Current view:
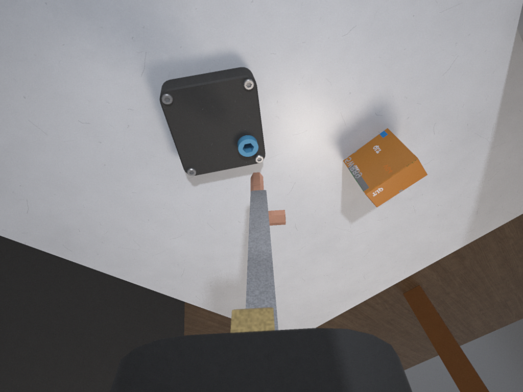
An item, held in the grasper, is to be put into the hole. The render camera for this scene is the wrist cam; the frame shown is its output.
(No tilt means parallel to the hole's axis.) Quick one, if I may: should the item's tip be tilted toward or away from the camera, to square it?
Toward
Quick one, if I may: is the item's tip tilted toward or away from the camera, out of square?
Away
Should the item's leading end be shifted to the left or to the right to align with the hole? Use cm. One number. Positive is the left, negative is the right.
0.1
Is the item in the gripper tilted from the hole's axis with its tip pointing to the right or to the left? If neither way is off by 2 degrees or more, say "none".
right
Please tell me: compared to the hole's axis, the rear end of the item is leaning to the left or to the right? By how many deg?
7.4 degrees left
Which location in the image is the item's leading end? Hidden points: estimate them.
(256, 176)
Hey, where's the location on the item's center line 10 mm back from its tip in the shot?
(257, 185)
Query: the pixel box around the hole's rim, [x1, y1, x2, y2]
[242, 143, 253, 152]
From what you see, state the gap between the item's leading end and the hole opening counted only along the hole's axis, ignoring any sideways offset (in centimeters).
3.6
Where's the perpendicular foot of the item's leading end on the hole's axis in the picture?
(256, 177)
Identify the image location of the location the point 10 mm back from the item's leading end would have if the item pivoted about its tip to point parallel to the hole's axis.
(259, 186)
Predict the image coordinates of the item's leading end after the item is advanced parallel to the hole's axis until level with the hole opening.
(248, 146)
